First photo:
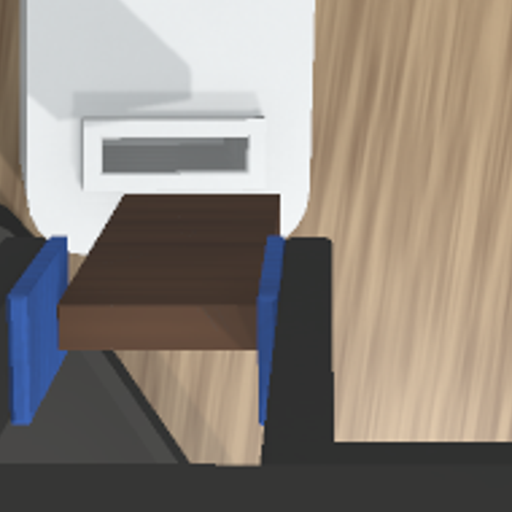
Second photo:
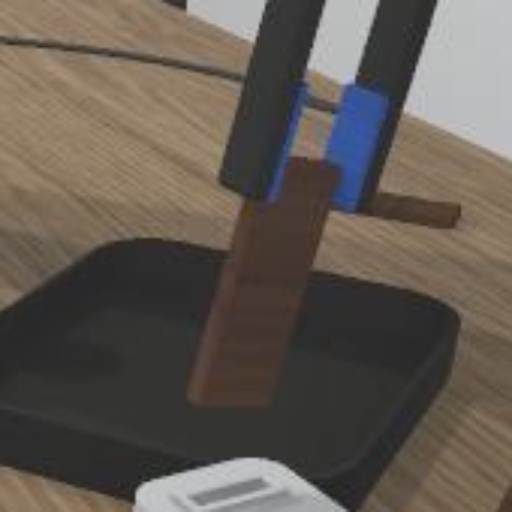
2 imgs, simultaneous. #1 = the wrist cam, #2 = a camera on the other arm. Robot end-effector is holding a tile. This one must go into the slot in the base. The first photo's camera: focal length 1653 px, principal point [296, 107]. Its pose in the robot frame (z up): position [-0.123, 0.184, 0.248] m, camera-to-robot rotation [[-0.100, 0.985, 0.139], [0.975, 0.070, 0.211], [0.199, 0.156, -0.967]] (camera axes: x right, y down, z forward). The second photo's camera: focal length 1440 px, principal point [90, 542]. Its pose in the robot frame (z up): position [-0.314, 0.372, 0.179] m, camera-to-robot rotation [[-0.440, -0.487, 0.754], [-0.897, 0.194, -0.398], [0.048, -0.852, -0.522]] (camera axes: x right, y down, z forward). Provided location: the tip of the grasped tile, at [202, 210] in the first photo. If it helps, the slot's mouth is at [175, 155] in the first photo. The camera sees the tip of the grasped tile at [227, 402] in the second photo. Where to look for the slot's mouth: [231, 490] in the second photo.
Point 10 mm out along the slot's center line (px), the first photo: [185, 169]
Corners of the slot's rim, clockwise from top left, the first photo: [102, 138], [247, 137], [247, 171], [102, 173]
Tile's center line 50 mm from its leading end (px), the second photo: [296, 171]
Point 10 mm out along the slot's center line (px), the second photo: [235, 450]
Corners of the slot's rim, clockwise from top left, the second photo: [186, 495], [261, 476], [274, 485], [199, 505]
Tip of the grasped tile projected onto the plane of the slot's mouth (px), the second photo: [218, 484]
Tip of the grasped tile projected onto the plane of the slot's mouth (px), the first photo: [181, 179]
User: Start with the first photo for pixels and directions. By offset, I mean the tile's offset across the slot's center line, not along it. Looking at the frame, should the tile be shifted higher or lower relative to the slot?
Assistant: Higher
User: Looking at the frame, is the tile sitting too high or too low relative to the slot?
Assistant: Too low
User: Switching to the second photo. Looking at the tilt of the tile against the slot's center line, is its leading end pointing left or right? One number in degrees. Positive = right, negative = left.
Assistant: -10
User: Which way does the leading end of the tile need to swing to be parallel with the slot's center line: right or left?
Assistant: Right
